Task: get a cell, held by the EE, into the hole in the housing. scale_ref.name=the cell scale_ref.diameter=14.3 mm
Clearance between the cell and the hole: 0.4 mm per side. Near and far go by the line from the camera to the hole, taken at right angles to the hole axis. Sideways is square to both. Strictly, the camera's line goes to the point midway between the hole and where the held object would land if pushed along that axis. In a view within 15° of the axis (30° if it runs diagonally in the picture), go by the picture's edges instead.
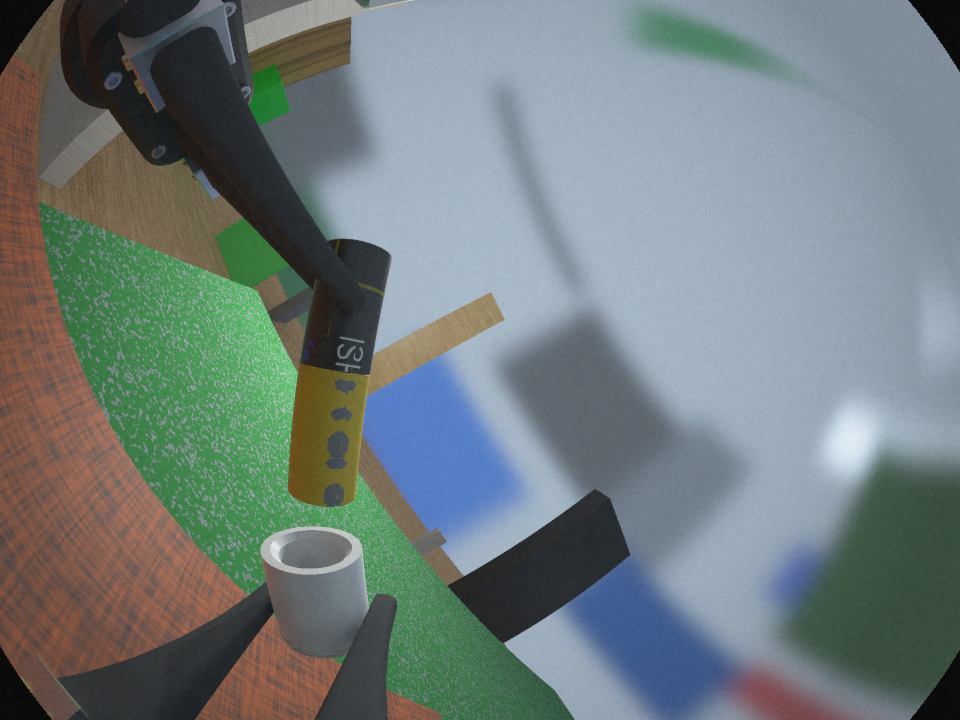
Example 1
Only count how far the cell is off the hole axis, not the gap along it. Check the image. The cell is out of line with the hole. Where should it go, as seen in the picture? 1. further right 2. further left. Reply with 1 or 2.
2
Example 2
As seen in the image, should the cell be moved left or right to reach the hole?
Left
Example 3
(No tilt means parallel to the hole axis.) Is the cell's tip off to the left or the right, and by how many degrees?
The left, 7°
